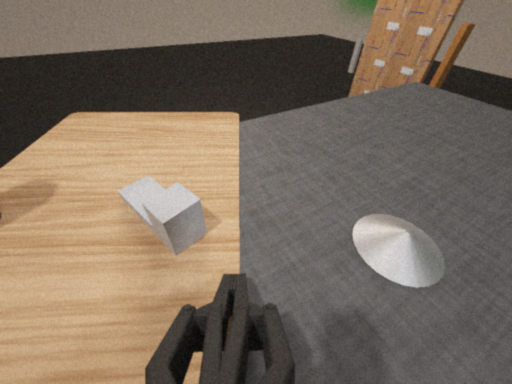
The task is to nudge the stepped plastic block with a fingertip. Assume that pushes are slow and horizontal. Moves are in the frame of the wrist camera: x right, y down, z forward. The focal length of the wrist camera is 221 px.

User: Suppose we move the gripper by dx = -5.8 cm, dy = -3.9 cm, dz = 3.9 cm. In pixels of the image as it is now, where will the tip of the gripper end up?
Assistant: (176, 226)

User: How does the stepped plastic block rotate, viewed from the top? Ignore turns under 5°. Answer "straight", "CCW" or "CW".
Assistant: straight
